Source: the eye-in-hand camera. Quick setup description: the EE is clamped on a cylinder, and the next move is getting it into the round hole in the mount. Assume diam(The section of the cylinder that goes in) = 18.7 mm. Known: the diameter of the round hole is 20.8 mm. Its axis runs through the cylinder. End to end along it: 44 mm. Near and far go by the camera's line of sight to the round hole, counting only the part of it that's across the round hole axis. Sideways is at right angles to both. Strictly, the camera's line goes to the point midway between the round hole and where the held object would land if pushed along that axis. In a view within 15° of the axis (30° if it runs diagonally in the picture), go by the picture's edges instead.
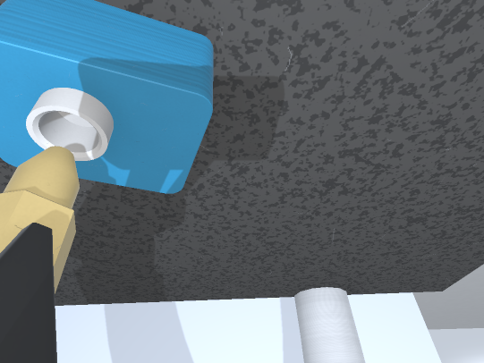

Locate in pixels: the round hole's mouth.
(68, 136)
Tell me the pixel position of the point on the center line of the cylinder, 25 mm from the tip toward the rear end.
(31, 217)
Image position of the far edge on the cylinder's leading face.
(57, 161)
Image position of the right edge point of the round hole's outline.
(96, 147)
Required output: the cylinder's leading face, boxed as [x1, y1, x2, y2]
[46, 145, 74, 163]
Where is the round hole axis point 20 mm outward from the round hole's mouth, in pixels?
(48, 179)
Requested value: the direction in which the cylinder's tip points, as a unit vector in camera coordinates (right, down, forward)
[0.00, -0.77, 0.64]
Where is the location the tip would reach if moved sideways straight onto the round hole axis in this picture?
(59, 154)
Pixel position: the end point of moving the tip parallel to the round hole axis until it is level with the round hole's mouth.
(69, 136)
